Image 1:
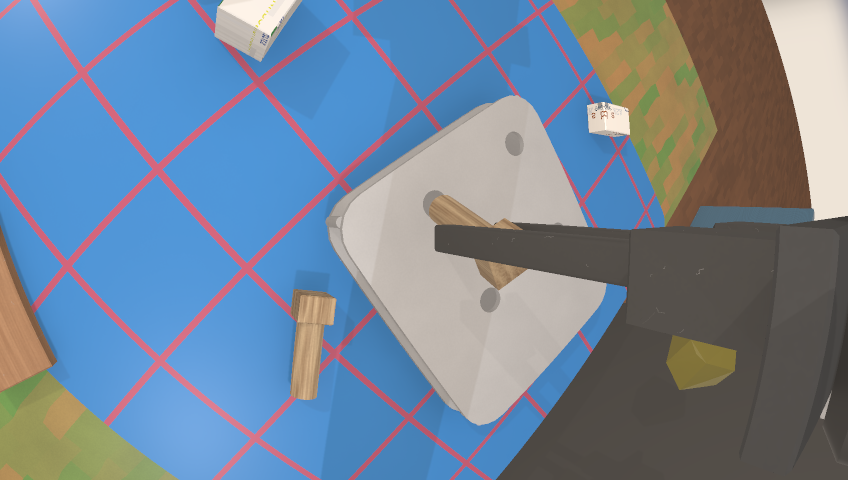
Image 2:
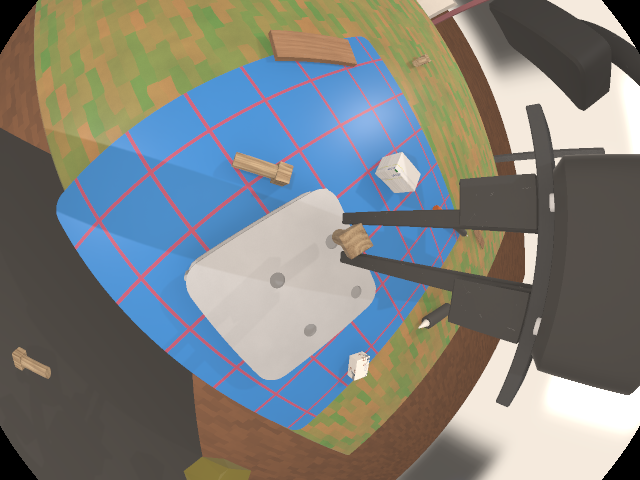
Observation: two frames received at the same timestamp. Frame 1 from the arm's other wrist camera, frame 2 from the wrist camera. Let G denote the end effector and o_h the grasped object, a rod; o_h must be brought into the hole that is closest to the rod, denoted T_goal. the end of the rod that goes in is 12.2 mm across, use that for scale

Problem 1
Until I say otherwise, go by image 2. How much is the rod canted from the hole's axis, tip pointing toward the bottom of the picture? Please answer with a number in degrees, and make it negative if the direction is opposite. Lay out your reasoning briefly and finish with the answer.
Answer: Tip at (339,236)
30 mm back along its center line: (349,239)
If it were straight, that would be at (364,239)
The difference has a component of 1.8 px toward the bottom of the picture
At about 1.52 px/mm, that's 1.8 / 1.52 = 1.2 mm
Its tail end leans asin(1.2 / 30) = 2° that way, so its tip points toward the top of the picture
Answer: -2

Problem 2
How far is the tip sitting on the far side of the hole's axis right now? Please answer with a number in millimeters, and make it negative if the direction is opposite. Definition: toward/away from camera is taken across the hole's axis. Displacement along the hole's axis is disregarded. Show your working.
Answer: Image 2: tip at (339,236), hole at (332,241)
Image 1: tip at (442,208), hole at (435,204)
Let g be the gap along the axis, d the offset away from image 2's camera, and s the offset downward in image 2
s ≈ -4.6 mm
In image 2 it looks 5.3 mm out along the axis: 0.54 g + 0.84 d + 0.02 s = 5.3
In image 1 it looks 1.9 mm across the axis (down is positive): -1.0 d + 0.1 s = 1.9
Solving: g = 13.7 mm, d = -2.4 mm
Answer: -2.4

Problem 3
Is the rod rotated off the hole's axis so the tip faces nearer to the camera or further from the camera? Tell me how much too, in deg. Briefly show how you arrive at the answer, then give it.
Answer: If it were straight, the rod would be seen about 34° from end-on
It's seen about 13° from end-on
Its tail end leans 34 - 13 = 21° nearer to the camera, so its tip points further from the camera
Answer: further, 21°
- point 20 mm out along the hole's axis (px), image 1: (460,203)
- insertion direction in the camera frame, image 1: [-0.48, -0.06, 0.88]
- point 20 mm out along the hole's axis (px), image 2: (346,243)
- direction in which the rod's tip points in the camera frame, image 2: [-0.13, -0.07, 0.99]
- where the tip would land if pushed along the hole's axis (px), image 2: (330,235)
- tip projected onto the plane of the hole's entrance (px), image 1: (425,209)
